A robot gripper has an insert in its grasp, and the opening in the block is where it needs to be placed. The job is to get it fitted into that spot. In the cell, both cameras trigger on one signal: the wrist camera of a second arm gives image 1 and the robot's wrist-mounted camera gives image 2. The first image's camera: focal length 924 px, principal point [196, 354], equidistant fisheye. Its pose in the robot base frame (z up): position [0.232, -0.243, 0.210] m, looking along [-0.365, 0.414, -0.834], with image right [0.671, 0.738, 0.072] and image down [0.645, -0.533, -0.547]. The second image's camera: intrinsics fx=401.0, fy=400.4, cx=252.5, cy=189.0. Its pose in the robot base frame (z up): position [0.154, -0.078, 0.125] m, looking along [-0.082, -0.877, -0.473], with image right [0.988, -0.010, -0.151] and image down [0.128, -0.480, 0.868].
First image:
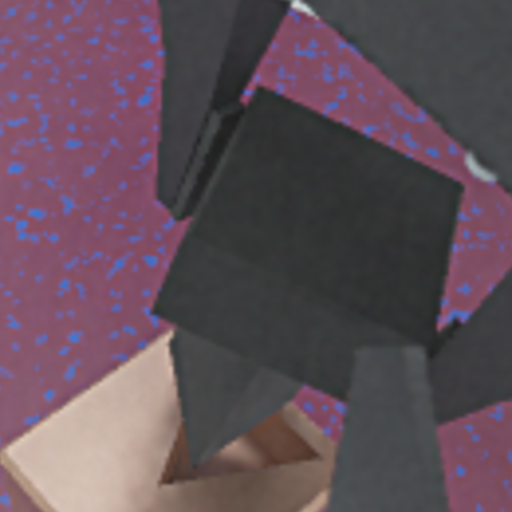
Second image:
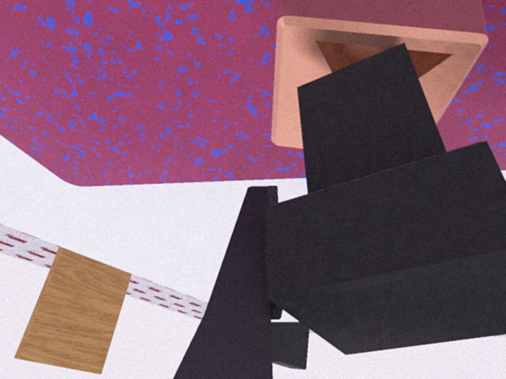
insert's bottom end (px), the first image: [217, 404]
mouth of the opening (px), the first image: [230, 429]
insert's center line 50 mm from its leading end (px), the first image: [303, 266]
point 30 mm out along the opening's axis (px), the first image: [247, 352]
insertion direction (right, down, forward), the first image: [-0.07, 0.55, 0.83]
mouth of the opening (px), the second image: [373, 75]
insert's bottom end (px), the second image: [357, 86]
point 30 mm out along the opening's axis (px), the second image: [372, 162]
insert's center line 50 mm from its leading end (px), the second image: [393, 241]
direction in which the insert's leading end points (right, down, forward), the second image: [0.00, -0.80, 0.59]
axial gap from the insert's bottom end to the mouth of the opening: 5 mm
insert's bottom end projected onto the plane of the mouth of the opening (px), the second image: [357, 74]
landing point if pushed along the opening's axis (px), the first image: [215, 415]
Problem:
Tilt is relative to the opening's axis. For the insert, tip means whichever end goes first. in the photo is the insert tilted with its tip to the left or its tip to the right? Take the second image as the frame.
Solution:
left
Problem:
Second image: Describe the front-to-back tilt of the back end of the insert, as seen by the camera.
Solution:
Leaning toward the camera
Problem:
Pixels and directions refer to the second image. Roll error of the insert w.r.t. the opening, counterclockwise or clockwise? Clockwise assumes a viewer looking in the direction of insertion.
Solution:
counterclockwise
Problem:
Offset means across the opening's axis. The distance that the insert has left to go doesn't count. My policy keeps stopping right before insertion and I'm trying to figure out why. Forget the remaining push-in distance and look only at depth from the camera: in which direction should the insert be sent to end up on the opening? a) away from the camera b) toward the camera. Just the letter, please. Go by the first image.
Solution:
b
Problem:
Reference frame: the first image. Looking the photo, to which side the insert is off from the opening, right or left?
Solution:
Left
